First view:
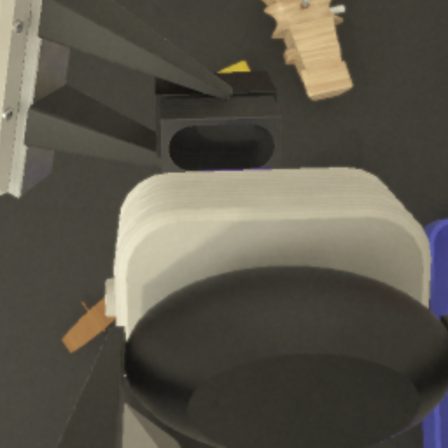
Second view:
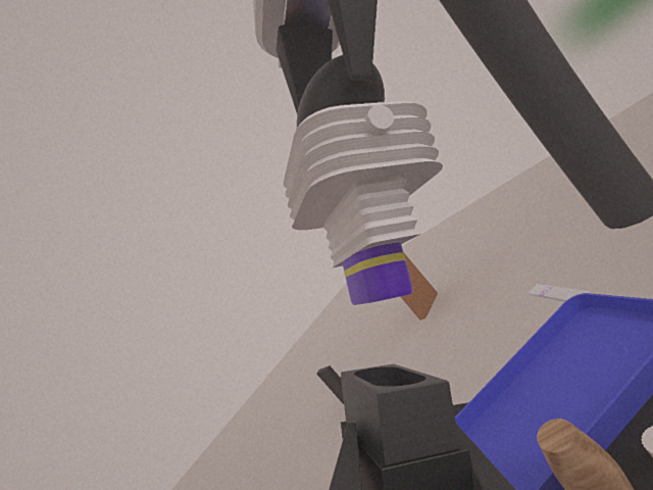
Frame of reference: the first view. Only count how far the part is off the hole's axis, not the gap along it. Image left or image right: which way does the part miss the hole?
Image right
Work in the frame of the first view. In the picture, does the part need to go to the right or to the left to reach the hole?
It needs to go to the left.
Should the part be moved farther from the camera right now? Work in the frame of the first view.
No
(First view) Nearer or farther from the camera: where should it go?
nearer
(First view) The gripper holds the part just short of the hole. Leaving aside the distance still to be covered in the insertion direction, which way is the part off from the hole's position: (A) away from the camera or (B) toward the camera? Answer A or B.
A
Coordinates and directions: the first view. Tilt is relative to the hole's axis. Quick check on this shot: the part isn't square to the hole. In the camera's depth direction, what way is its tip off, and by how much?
Away from the camera, 6°
